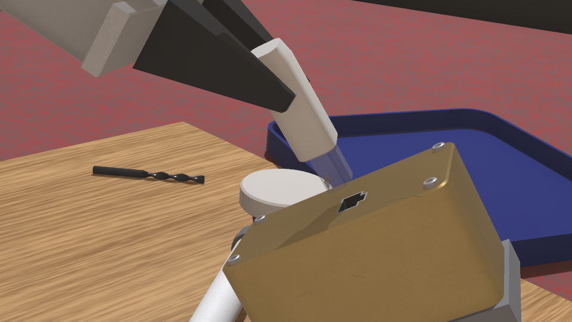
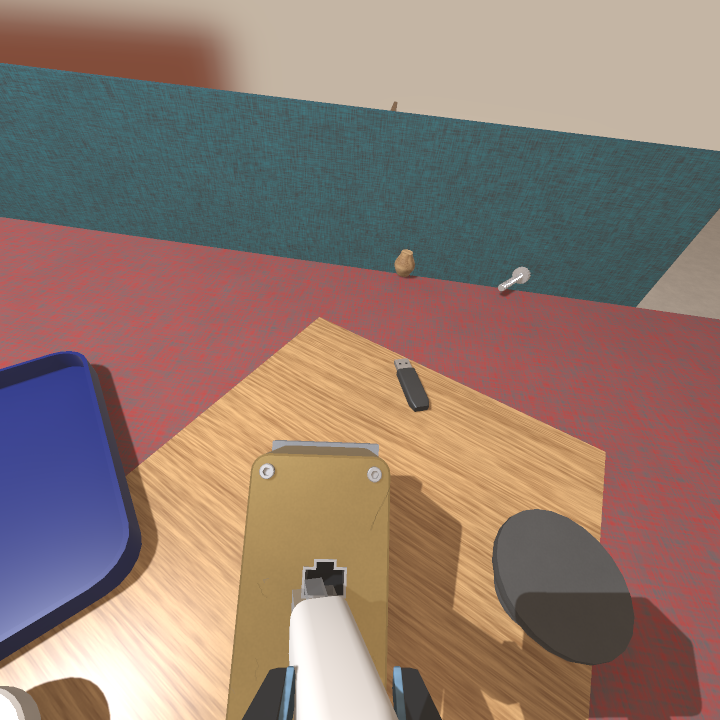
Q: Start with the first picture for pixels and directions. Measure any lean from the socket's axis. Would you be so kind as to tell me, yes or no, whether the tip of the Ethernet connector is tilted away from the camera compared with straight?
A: Yes
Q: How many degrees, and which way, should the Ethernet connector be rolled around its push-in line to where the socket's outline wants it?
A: 2.2° clockwise.
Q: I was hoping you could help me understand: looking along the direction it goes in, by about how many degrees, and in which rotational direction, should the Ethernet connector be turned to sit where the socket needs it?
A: 2.2° clockwise
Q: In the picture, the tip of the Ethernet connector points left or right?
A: right
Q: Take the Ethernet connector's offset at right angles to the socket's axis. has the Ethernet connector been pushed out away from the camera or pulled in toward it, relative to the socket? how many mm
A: pushed out away from the camera, 3 mm
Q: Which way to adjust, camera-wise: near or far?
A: Near.
